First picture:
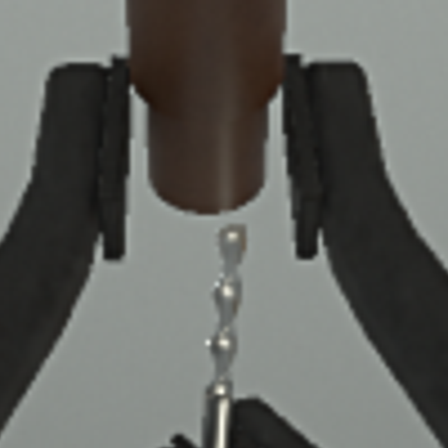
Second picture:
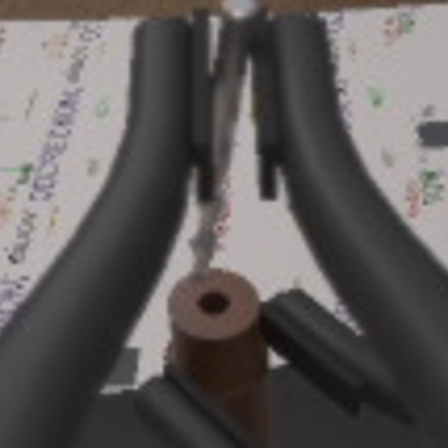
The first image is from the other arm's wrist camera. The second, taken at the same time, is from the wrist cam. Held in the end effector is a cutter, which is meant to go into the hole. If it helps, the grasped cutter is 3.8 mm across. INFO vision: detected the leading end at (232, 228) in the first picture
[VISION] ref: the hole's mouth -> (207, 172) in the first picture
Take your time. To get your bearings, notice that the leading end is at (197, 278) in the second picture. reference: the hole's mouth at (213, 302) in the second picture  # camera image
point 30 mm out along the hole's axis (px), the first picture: (208, 327)
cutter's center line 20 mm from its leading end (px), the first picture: (223, 341)
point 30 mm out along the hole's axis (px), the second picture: (205, 171)
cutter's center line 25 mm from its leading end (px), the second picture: (214, 171)
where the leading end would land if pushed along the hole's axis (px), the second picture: (200, 314)
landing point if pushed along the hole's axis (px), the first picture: (233, 175)

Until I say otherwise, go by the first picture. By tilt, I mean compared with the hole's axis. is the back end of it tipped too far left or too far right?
left

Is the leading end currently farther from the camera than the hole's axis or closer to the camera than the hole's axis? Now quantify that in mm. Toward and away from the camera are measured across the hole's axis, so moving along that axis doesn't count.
0.4 mm closer

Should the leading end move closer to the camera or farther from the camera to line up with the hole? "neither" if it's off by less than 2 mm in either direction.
neither

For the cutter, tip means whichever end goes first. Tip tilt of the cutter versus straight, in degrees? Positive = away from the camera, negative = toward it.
+8°

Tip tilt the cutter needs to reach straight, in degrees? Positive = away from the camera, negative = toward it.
-8°

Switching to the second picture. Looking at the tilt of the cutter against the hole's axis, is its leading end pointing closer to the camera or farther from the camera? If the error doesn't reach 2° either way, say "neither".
farther

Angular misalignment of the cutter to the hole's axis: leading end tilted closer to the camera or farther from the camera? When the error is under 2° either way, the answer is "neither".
farther

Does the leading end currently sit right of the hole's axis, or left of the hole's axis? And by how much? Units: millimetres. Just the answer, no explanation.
2.1 mm left
